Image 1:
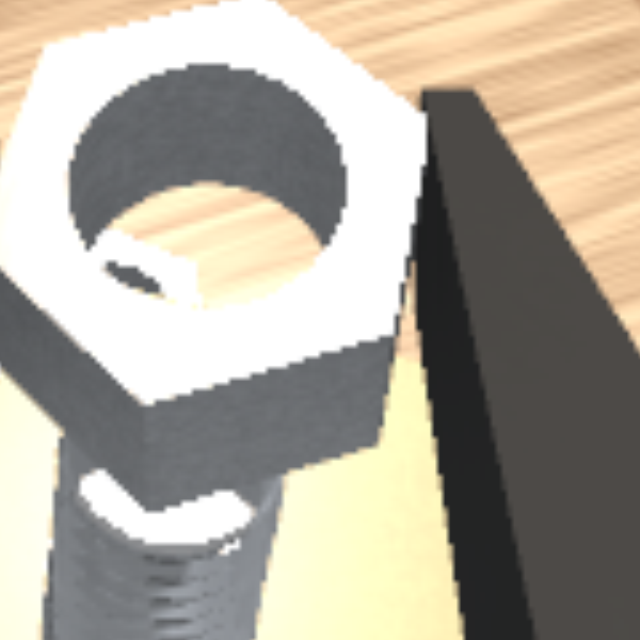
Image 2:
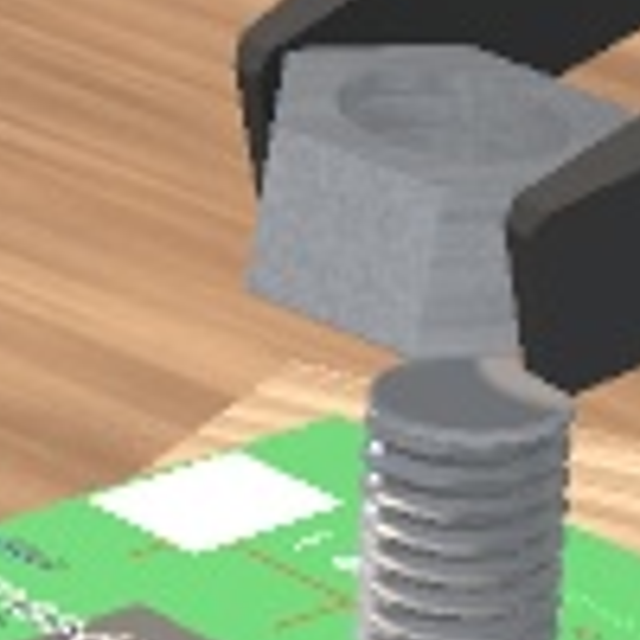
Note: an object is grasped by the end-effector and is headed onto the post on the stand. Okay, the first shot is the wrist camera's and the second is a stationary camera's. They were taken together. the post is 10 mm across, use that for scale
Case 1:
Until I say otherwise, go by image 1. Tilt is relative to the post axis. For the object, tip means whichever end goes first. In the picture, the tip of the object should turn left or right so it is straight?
left

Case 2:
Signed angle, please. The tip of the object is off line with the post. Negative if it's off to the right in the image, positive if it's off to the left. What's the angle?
-5°

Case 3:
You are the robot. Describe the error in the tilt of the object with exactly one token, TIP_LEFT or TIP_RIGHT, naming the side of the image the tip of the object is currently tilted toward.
TIP_RIGHT

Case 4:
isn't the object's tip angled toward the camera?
no

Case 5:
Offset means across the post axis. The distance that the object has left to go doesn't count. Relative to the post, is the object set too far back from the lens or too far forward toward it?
Too far back from the lens, 3 mm.

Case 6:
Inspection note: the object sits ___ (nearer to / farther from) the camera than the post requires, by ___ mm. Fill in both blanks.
Farther from, 3 mm

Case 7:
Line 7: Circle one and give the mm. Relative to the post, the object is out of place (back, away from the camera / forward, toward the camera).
Back, away from the camera, 3 mm
